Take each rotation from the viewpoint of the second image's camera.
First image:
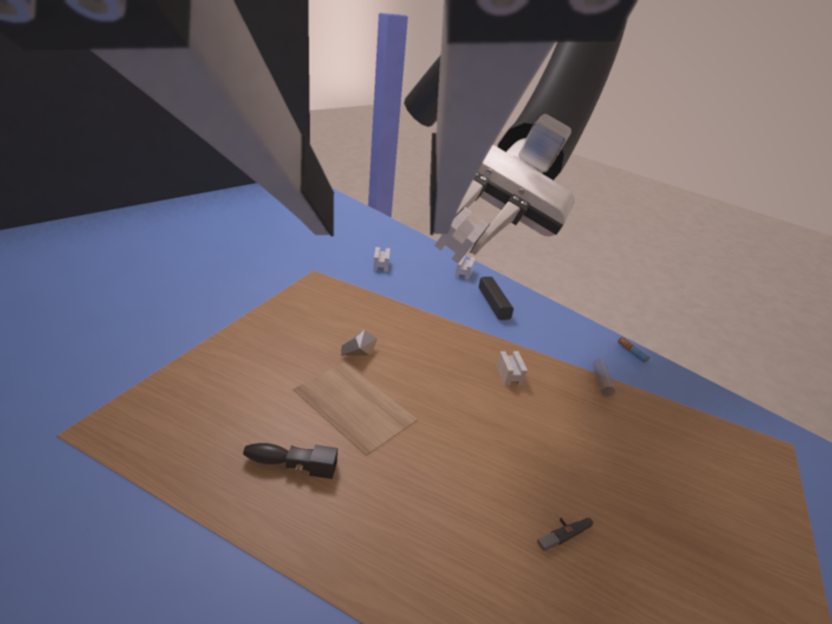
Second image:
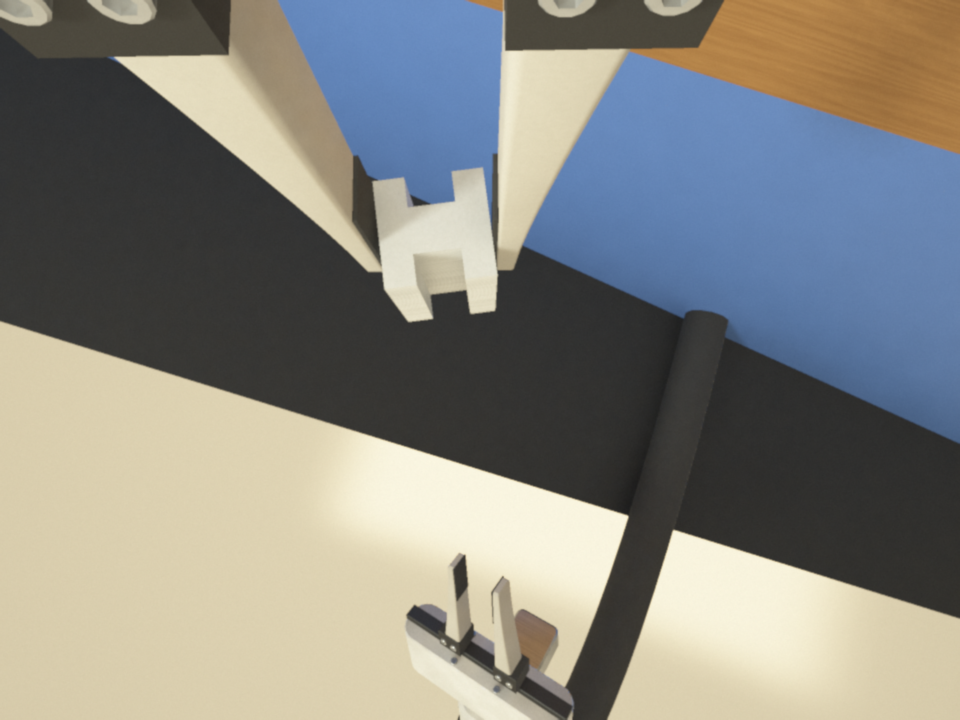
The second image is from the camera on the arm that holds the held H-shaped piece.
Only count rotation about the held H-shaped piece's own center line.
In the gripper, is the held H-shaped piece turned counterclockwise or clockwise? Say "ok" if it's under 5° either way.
counterclockwise
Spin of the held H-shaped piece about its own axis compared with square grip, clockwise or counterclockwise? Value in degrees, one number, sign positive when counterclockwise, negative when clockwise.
6.7
